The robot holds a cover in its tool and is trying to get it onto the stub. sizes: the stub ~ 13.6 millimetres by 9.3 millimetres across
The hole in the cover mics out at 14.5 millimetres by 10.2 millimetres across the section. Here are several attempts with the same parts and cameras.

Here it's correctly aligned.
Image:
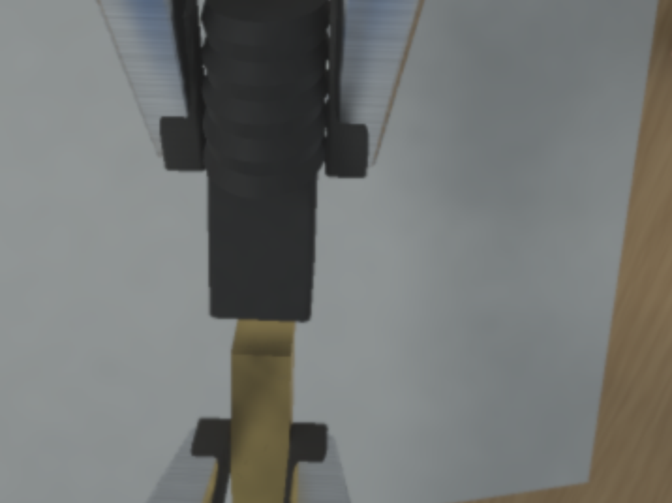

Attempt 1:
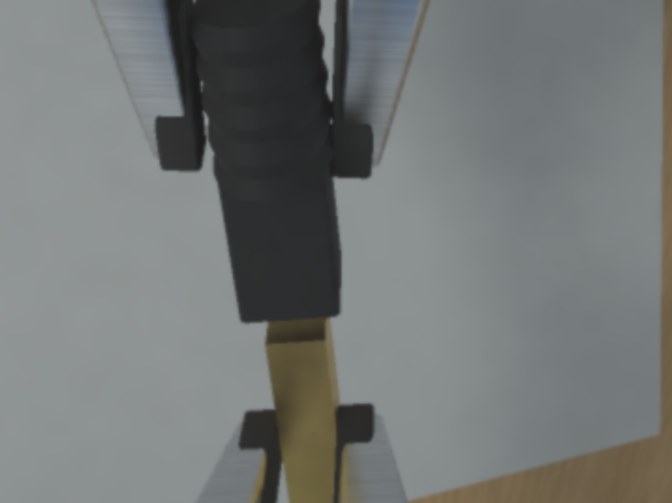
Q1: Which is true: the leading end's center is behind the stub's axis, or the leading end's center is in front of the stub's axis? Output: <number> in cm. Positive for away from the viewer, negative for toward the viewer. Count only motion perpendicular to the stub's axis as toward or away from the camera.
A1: 0.00
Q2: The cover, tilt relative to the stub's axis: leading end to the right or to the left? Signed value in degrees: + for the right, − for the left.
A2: 0
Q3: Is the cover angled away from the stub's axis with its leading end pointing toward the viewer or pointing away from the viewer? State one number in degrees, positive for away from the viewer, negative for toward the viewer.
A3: 0

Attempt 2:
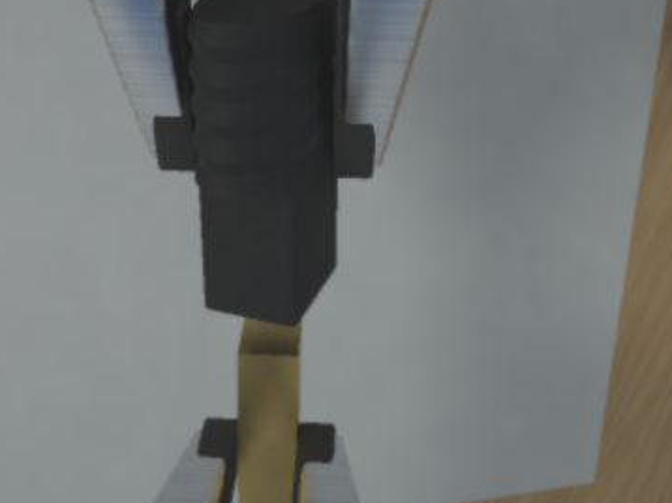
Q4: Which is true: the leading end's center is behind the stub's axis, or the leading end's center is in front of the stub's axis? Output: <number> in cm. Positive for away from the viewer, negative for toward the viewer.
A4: 0.16
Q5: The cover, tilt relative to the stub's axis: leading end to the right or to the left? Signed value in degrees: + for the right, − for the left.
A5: 1
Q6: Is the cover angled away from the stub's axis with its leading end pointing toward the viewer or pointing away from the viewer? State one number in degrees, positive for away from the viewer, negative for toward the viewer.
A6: 1

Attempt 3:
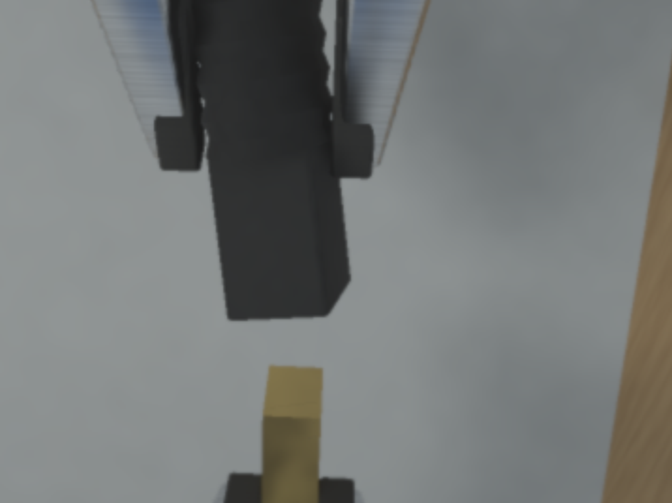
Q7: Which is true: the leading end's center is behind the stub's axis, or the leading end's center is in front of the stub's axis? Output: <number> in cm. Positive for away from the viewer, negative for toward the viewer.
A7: -0.60
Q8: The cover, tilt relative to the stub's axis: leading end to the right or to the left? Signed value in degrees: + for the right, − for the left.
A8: 8
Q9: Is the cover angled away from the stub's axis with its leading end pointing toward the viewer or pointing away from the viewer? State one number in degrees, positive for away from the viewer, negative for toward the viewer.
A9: -16

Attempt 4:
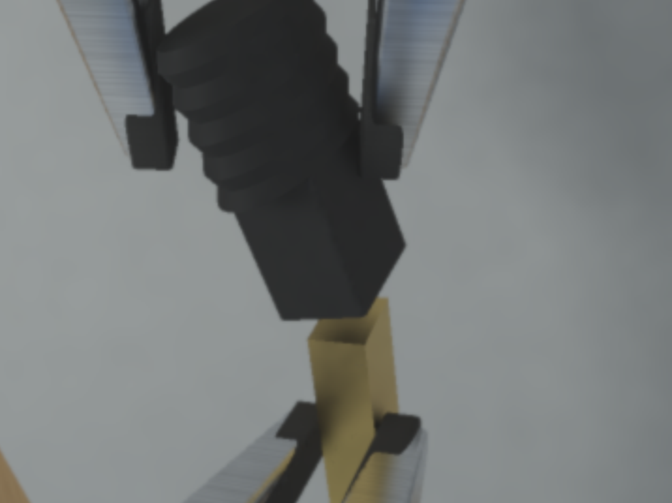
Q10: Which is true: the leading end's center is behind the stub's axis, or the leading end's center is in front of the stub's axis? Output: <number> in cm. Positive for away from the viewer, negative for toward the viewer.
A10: -0.02
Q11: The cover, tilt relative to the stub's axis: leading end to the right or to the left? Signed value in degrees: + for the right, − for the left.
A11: 14
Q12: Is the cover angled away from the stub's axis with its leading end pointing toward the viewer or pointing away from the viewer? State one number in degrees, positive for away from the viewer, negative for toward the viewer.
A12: -1

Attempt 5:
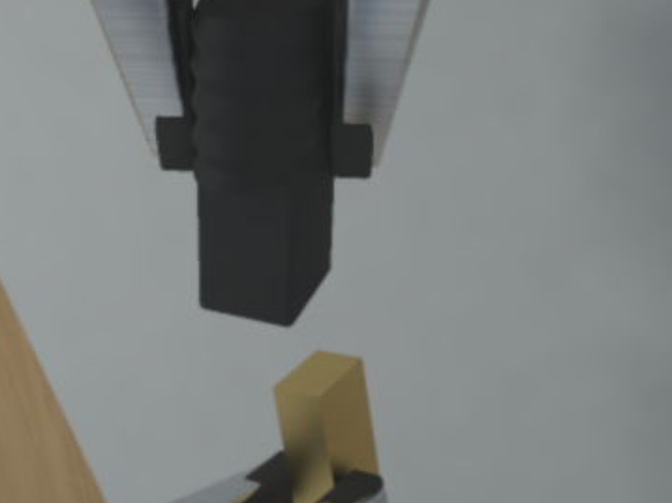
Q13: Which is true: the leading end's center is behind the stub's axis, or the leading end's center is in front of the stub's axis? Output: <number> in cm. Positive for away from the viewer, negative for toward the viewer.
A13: -0.59
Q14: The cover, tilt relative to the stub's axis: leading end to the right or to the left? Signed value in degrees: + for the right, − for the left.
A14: -9
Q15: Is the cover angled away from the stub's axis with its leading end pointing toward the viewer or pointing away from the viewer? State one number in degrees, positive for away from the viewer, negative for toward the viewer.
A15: 9

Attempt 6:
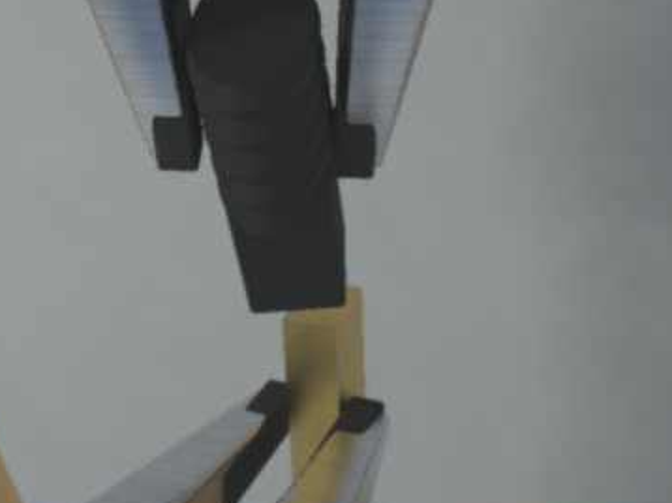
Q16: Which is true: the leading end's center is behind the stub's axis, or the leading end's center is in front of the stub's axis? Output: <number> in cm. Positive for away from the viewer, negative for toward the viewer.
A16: -0.20
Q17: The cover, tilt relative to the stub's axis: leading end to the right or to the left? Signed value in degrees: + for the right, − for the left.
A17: 5
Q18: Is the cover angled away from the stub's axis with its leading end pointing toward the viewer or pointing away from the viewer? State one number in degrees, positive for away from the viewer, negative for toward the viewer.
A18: 17
